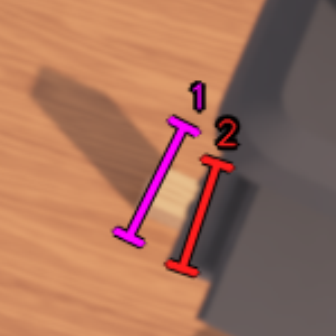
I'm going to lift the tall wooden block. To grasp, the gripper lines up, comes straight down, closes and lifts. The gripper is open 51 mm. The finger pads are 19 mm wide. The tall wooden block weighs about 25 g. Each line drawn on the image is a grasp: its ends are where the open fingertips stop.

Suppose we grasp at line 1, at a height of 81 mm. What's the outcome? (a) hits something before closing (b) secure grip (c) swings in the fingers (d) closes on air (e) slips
d
